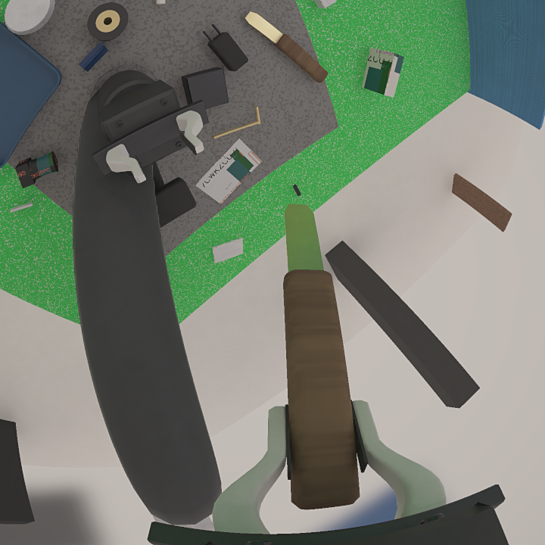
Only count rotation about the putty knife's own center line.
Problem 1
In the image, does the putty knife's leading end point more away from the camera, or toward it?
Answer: Away
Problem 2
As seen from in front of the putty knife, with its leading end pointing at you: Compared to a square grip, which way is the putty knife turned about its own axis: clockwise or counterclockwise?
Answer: Counterclockwise
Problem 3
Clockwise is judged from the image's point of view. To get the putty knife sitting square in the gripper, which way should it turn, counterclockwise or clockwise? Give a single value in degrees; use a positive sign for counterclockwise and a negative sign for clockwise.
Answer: 5.8
